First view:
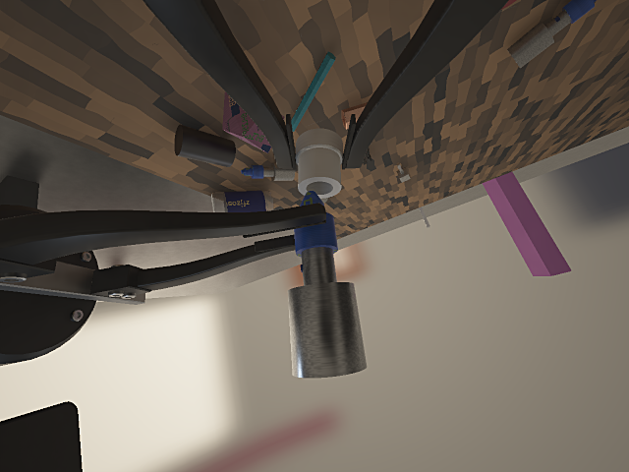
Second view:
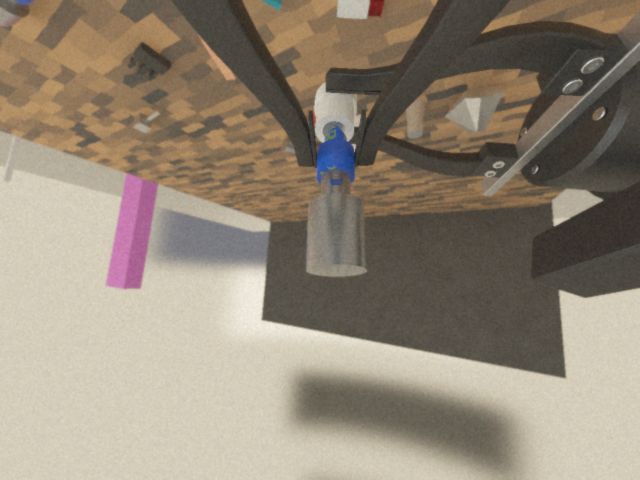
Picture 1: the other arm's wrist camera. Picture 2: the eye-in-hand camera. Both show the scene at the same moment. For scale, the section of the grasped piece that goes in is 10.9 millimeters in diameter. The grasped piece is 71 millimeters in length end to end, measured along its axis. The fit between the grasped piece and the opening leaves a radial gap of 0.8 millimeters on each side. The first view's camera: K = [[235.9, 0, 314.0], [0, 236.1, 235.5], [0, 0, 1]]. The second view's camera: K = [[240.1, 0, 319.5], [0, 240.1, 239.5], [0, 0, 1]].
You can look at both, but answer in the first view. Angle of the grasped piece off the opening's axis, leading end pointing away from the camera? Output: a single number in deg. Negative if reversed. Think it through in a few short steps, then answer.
If it were straight, the grasped piece would be seen about 62° from end-on
It's seen about 59° from end-on
Its rear end leans 62 - 59 = 3° towards the camera, so its leading end points away from the camera
Answer: 3
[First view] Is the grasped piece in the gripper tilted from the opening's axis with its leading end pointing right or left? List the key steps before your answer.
Leading end at (310, 193)
50 mm back along its center line: (323, 307)
If it were straight, that would be at (310, 308)
The difference has a component of 12.9 px right
At about 2.6 px/mm, that's 12.9 / 2.6 = 5.0 mm
Its rear end leans asin(5.0 / 50) = 6° that way, so its leading end points left
Answer: Left
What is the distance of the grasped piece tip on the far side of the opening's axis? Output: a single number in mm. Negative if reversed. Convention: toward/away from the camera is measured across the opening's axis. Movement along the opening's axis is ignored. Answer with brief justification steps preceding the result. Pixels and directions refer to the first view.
The first view: leading end at (310, 193), opening at (319, 188)
The second view: leading end at (335, 128), opening at (334, 131)
Let g be the gap along the axis, d the offset away from the first view's camera, and s the offset to the right in the first view
s ≈ -4.1 mm
In the first view it looks 2.1 mm out along the axis: 0.87 g + 0.49 d + 0.01 s = 2.1
In the second view it looks 0.5 mm across the axis (right is positive): -1.0 d + 0.03 s = 0.5
Solving: g = 2.8 mm, d = -0.6 mm
Answer: -0.6
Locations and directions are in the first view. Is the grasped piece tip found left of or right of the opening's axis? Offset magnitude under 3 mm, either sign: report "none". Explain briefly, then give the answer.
Leading end at (310, 193), opening at (319, 188)
Gap along the axis ≈ 2.8 mm
Pushed straight in, it lands at (310, 187)
Its miss has a component of 8.8 px left
Scale that way ≈ 2.18 px/mm
Offset = 8.8 / 2.18 = 4.0 mm
Answer: Left
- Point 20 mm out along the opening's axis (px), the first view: (319, 229)
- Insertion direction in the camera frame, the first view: [0.00, -0.95, 0.30]
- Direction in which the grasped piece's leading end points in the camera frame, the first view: [-0.10, -0.93, 0.35]
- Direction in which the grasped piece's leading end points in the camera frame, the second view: [0.02, -0.95, 0.31]
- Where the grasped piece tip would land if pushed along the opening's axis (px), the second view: (335, 124)
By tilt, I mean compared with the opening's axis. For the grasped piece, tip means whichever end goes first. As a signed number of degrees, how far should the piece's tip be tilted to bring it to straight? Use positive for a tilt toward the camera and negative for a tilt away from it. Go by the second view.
-6°
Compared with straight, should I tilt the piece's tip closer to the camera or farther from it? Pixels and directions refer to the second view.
Farther from the camera.
